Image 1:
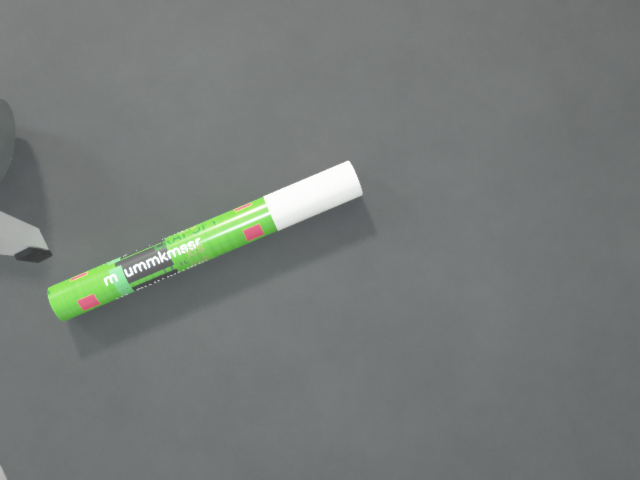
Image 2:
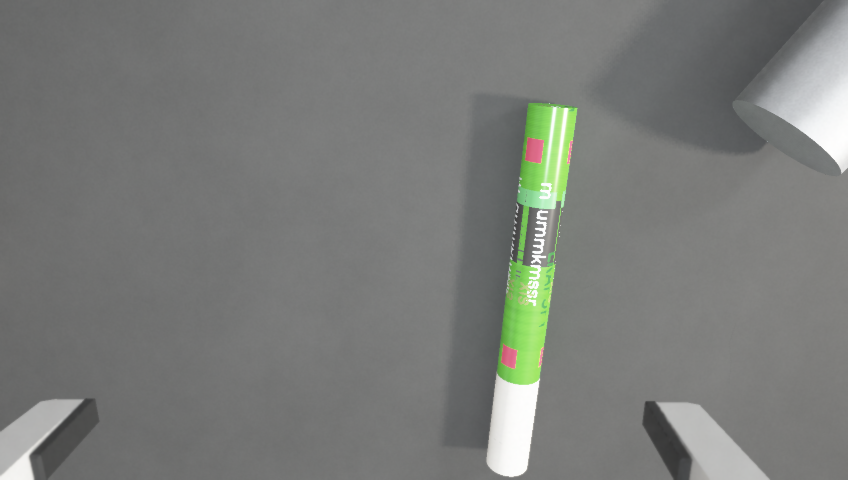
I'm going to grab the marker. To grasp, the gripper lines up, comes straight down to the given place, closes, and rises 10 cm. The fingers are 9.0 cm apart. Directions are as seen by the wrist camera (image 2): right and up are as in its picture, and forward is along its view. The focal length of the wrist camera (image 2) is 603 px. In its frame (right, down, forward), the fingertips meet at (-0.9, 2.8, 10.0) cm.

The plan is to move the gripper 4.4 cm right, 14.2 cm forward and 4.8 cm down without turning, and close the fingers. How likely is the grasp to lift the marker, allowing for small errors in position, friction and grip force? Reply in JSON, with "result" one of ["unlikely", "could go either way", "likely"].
{"result": "likely"}

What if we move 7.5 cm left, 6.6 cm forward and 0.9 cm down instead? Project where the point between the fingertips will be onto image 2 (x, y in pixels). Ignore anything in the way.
(119, 376)

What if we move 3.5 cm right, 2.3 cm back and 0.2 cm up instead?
(625, 447)

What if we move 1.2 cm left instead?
(294, 410)

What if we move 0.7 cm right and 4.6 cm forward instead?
(415, 356)
